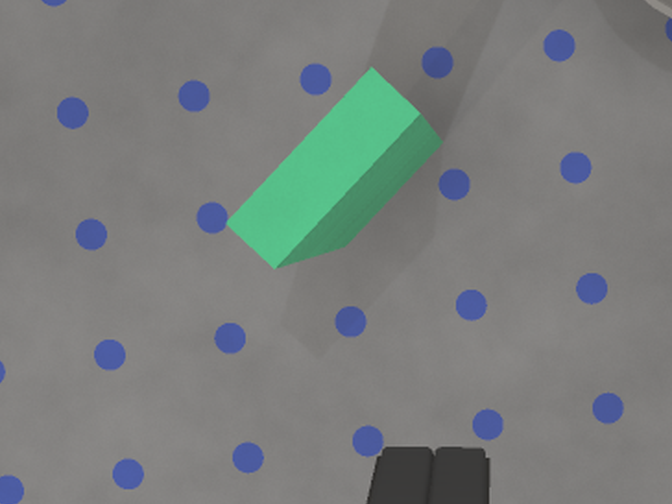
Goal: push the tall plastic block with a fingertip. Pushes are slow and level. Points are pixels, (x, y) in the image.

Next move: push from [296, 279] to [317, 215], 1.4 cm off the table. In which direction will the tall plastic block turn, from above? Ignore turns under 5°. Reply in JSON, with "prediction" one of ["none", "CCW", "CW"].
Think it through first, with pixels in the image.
In the image, it goes mostly up.
The center of mass is at [355, 175]. Projected to the push's height, it's at [372, 178].
The push's line passes left of the center of mass.
Pushing up, left of the center of mass, turns it clockwise.
Answer: {"prediction": "CW"}
